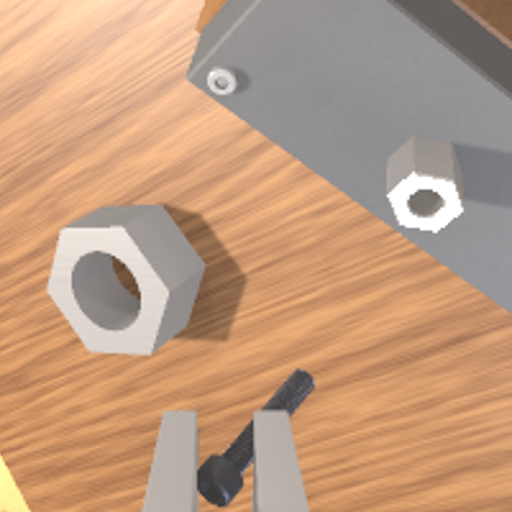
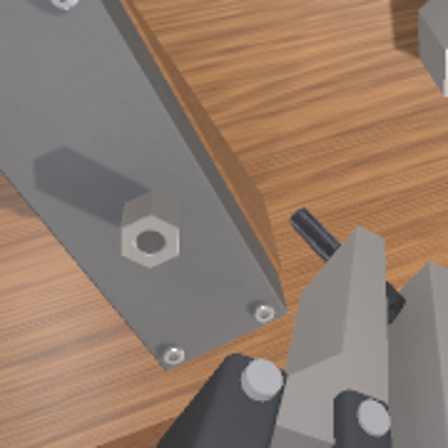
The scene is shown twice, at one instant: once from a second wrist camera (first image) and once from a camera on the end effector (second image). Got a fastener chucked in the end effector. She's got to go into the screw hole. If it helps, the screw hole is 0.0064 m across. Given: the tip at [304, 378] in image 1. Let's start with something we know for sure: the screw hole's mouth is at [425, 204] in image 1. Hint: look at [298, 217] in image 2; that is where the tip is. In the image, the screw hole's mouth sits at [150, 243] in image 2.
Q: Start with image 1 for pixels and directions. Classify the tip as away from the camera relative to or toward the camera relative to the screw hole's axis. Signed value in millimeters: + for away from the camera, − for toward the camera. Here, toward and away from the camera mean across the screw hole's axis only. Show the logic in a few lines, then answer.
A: Image 1: tip at [304, 378], screw hole at [425, 204]
Image 2: tip at [298, 217], screw hole at [150, 243]
Let g be the gap along the axis, d the offset away from image 1's camera, and s the offset to the right in image 1
s ≈ -21.6 mm
In image 1 it looks 32.7 mm out along the axis: 0.62 g + 0.78 d + 0.07 s = 32.7
In image 2 it looks -6.8 mm out along the axis: 0.53 g - 0.81 d - 0.24 s = -6.8
Solving: g = 20.1 mm, d = 27.9 mm
Answer: 27.9
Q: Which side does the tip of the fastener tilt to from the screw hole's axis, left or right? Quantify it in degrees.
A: 28° right
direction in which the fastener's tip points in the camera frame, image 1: [0.59, -0.46, 0.66]
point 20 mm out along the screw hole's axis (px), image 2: [146, 294]
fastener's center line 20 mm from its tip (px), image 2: [357, 278]
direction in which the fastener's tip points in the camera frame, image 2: [-0.63, -0.58, 0.52]
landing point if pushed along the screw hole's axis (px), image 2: [284, 175]
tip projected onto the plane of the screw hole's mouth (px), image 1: [312, 305]
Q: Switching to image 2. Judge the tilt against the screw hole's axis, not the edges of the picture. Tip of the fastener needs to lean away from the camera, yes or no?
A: Yes
